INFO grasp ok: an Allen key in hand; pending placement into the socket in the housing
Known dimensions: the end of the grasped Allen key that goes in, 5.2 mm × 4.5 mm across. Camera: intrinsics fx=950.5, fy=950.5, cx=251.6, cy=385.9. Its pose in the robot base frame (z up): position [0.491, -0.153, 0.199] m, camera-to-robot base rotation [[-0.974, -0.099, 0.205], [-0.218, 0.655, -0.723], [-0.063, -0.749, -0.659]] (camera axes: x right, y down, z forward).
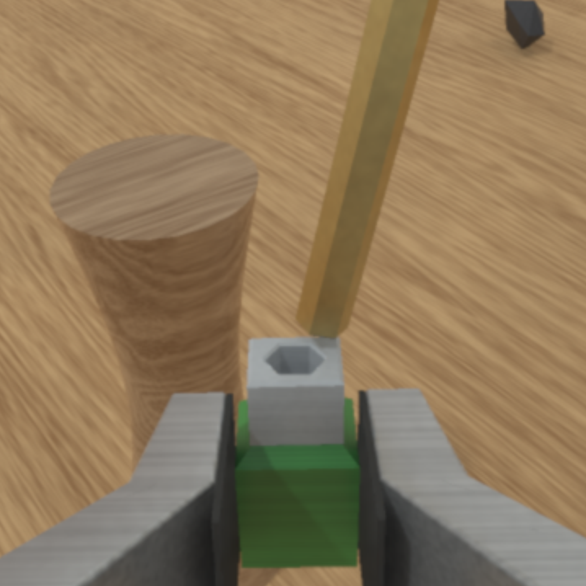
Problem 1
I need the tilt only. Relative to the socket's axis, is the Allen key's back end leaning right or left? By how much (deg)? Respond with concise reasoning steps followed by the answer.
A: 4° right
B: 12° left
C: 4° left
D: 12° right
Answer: Tip at (320, 325)
20 mm back along its center line: (372, 127)
If it were straight, that would be at (320, 122)
The difference has a component of 51.8 px right
At about 12.02 px/mm, that's 51.8 / 12.02 = 4.3 mm
Its back end leans asin(4.3 / 20) = 12° that way, so its tip points left
Final answer: D

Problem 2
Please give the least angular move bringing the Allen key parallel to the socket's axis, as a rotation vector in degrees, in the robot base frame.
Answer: [-2, 12, 1]

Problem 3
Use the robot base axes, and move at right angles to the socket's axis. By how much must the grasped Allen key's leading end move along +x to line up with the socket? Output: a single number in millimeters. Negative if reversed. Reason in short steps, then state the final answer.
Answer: Move right ≈ -2.5 mm, along [-0.98, -0.18, -0.01]
Move to the far side ≈ -3.3 mm, along [0.18, -0.98, -0.10]
x: -2.5 × -0.98 + -3.3 × 0.18 = 1.9 mm
Final answer: 1.9

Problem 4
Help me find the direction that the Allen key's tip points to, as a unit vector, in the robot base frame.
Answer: [0.21, 0.13, -0.97]

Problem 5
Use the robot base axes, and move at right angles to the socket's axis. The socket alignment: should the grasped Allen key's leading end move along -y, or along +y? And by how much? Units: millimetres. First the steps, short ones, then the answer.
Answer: Move right ≈ -2.5 mm, along [-0.98, -0.18, -0.01]
Move to the far side ≈ -3.3 mm, along [0.18, -0.98, -0.10]
y: -2.5 × -0.18 + -3.3 × -0.98 = 3.7 mm
Final answer: +y, 3.7 mm

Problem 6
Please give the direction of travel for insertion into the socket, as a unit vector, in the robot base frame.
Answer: [0.00, 0.10, -0.99]

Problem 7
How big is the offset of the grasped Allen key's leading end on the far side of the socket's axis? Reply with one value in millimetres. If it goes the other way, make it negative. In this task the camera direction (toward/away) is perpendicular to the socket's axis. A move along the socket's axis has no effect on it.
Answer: 3.3

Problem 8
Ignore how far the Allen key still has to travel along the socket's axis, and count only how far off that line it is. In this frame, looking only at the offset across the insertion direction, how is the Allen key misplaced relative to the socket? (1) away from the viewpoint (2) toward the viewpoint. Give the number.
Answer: 1

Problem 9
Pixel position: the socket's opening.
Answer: (294, 358)

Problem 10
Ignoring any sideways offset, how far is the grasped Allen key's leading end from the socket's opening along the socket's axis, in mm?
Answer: 1.5 mm

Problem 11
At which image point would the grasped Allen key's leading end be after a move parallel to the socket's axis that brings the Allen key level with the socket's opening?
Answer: (321, 339)
